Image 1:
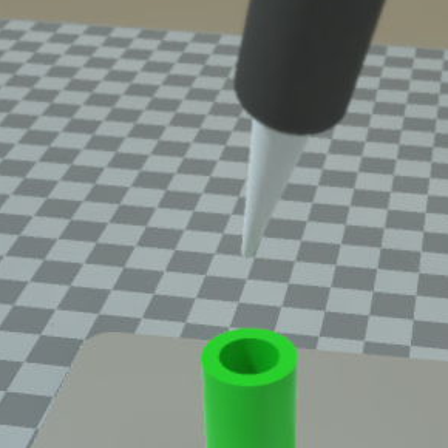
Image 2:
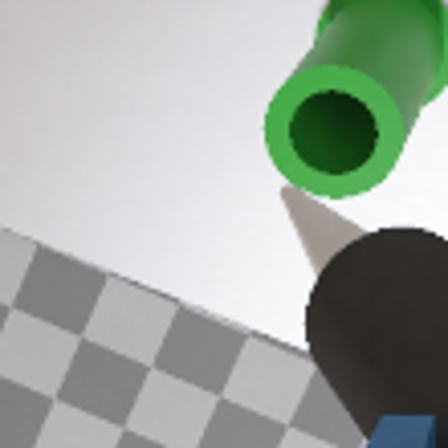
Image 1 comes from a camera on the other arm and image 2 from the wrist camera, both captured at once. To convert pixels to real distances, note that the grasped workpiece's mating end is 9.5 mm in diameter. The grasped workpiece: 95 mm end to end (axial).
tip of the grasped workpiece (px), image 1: [247, 253]
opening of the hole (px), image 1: [249, 356]
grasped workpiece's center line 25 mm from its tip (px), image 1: [273, 156]
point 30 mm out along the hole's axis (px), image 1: [246, 204]
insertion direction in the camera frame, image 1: [-0.01, 0.78, 0.62]
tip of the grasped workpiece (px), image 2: [288, 192]
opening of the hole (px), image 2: [333, 132]
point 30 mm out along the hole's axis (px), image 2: [276, 226]
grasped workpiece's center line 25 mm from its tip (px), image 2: [349, 263]
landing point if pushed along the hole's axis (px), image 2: [326, 131]
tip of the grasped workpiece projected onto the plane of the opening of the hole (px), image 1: [248, 353]
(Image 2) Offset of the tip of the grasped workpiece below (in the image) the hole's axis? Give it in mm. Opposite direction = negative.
-0.2
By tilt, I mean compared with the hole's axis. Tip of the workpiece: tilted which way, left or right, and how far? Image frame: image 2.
26° to the left
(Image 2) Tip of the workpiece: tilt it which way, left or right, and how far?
26° to the right
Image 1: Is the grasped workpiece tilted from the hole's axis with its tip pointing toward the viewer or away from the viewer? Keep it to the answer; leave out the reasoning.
away
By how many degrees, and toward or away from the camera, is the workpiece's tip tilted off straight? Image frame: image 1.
25 degrees, away from the camera.
